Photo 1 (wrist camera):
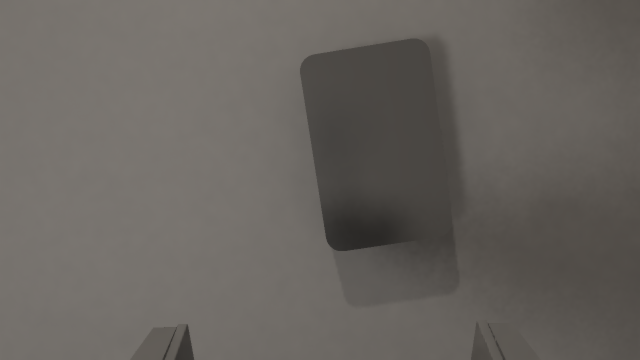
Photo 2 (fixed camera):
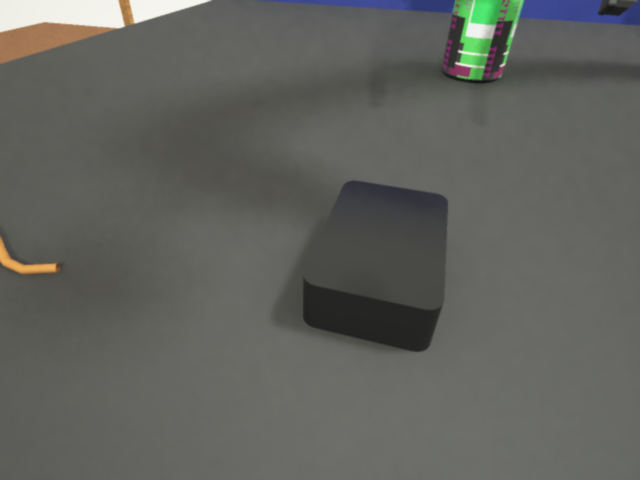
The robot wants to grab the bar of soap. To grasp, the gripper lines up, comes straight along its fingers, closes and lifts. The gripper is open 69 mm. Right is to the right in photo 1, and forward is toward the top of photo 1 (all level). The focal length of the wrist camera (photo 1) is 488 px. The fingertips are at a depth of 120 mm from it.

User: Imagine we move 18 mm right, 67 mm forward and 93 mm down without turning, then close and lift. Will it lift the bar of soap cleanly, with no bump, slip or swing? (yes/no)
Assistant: yes

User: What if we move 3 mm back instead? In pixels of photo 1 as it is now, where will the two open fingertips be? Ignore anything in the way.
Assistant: (191, 355) and (473, 352)

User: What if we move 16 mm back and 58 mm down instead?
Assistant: (237, 318) and (425, 315)

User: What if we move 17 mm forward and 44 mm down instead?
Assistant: (227, 236) and (435, 233)

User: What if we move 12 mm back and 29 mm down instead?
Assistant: (219, 341) and (443, 338)
